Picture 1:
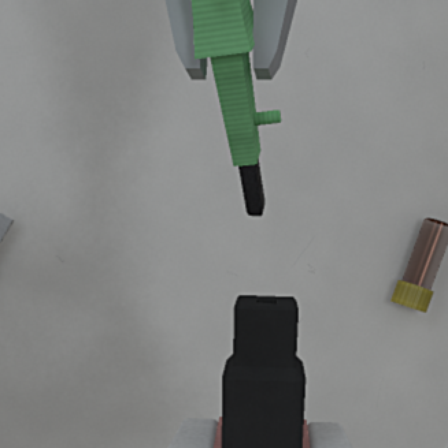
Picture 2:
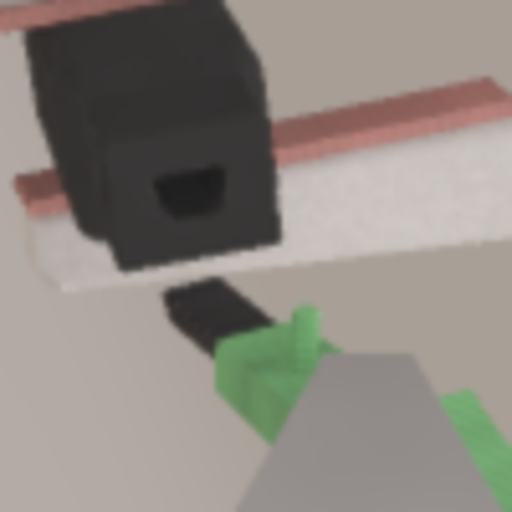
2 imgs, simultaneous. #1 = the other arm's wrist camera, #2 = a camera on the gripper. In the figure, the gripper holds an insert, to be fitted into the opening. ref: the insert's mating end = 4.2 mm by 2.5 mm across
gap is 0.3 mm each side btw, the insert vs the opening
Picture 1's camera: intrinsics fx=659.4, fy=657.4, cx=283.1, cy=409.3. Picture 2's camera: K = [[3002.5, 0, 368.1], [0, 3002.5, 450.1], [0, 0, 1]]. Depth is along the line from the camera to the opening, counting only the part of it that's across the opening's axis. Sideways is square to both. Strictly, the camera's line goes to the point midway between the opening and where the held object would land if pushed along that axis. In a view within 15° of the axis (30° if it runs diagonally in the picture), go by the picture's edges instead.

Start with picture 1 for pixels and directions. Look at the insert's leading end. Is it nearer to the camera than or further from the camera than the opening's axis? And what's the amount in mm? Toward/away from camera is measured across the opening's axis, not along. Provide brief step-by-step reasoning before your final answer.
Picture 1: tip at x=256, y=211, opening at x=266, y=300
Picture 2: tip at x=187, y=298, opening at x=192, y=194
Let g be the gap along the axis, d the offset away from picture 1's camera, and s the offset to the right in picture 1
s ≈ -1.8 mm
In picture 1 it looks 12.5 mm out along the axis: 0.99 g + 0.15 d = 12.5
In picture 2 it looks -2.9 mm across the axis (right is positive): -0.96 d + 0.27 s = -2.9
Solving: g = 12.2 mm, d = 2.5 mm
=> Further, 2.5 mm
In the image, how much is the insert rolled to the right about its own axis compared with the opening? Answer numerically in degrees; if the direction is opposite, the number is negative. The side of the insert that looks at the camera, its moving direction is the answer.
-7
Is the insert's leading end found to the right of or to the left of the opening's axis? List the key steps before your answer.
Tip at x=256, y=211, opening at x=266, y=300
Gap along the axis ≈ 12.3 mm
Pushed straight in, it lands at x=254, y=297
Its miss has a component of 12.5 px to the left
Scale that way ≈ 6.79 px/mm
Offset = 12.5 / 6.79 = 1.8 mm
=> Left
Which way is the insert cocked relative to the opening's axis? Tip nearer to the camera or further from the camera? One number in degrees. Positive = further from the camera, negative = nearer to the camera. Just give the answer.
21
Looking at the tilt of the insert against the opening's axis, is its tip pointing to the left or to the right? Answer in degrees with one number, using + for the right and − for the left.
10
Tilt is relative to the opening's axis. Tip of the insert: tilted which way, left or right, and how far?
10° to the right
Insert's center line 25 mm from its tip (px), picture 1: x=223, y=12
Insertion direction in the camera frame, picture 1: [-0.04, 0.95, 0.31]
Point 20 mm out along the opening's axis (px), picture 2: x=246, y=308
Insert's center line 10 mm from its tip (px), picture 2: x=277, y=373
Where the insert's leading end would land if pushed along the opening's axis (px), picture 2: x=157, y=229
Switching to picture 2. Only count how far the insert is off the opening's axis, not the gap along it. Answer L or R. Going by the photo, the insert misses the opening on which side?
L
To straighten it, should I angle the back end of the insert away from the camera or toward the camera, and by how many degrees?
Toward the camera, 16 degrees
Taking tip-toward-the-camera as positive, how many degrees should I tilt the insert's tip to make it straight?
-16 degrees
